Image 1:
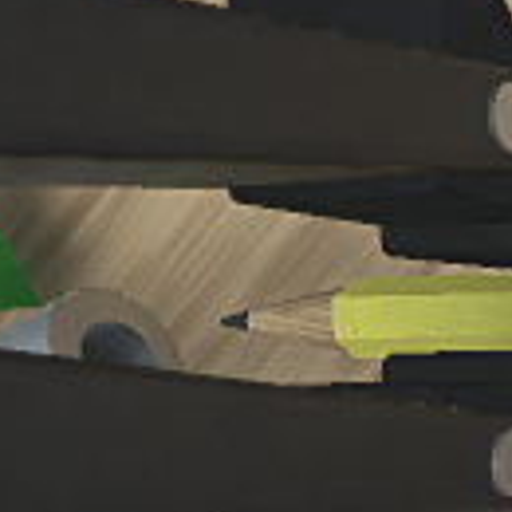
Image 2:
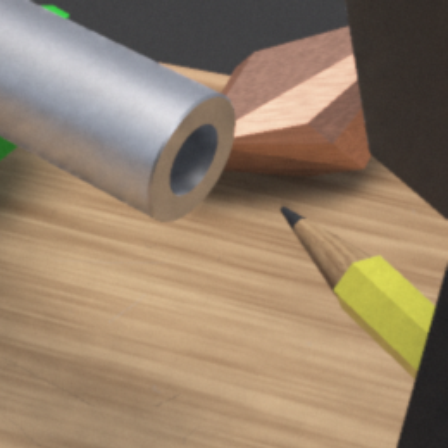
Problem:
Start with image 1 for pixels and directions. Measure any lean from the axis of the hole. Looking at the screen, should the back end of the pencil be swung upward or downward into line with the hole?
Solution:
upward
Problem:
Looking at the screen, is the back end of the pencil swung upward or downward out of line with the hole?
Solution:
downward
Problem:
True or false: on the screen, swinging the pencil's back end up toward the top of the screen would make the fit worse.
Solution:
False
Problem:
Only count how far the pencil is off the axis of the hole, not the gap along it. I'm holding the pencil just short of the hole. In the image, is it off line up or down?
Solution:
down
